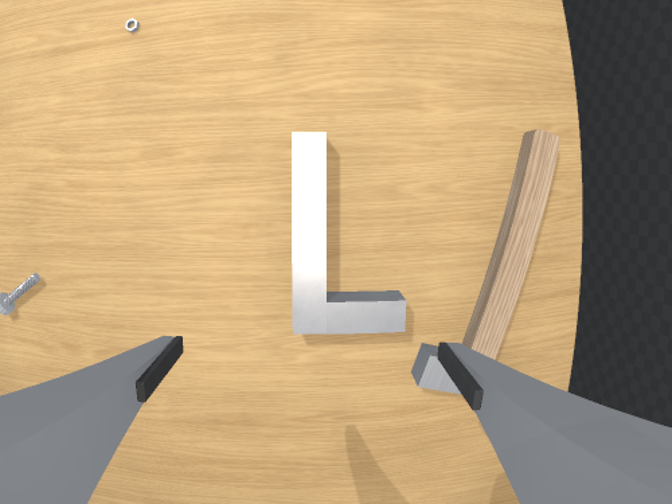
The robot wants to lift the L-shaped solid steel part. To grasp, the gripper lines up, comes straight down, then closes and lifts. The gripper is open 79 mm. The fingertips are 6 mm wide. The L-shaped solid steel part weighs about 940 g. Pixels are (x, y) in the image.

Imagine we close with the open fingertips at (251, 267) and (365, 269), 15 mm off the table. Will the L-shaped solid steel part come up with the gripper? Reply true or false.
true
